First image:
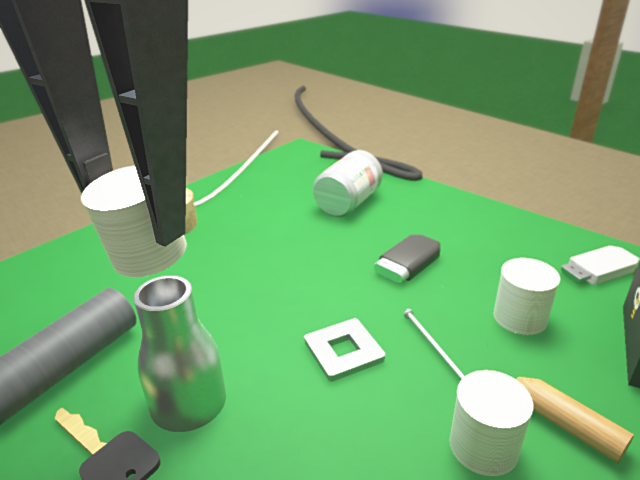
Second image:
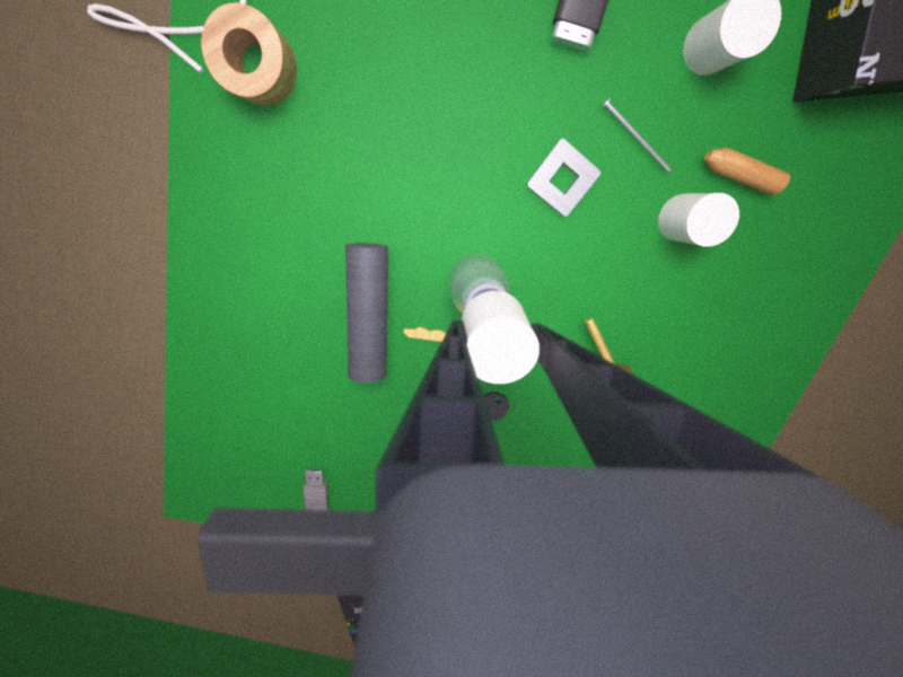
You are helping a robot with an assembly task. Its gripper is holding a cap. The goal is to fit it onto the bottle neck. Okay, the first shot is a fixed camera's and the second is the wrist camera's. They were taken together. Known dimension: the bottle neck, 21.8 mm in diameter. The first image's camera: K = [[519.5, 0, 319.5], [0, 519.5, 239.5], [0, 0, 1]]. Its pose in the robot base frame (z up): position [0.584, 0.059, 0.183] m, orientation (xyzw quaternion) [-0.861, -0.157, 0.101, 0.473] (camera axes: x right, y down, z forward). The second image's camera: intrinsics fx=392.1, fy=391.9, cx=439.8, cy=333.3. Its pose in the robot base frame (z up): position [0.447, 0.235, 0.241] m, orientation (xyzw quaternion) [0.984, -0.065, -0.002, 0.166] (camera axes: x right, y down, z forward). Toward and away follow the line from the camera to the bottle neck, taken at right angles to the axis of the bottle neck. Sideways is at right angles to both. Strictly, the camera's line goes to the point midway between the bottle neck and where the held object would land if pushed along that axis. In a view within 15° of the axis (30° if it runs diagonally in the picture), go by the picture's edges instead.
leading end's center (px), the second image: (492, 320)

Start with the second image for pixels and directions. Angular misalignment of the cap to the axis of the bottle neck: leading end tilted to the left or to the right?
right

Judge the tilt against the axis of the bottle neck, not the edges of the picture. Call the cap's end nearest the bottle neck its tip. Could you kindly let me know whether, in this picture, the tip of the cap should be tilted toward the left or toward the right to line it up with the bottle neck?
The tip should be tilted toward the left.
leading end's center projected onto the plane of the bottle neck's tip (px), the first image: (159, 293)
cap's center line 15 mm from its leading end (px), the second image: (497, 336)

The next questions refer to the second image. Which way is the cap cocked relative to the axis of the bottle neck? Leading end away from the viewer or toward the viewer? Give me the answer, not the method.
toward

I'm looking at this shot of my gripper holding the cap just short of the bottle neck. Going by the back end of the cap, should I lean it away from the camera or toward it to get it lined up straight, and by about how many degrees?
Toward the camera, 6°
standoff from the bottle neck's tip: 19 mm
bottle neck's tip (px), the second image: (488, 306)
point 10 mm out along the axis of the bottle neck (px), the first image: (157, 270)
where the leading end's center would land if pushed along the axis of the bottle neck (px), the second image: (487, 308)
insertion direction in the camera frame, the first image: [0.03, 0.85, 0.53]
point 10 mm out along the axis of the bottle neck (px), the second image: (491, 312)
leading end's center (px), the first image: (149, 252)
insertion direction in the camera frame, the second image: [-0.02, -0.33, 0.94]
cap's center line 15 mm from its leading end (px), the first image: (136, 219)
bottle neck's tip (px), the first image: (162, 291)
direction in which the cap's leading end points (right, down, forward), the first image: [0.11, 0.78, 0.61]
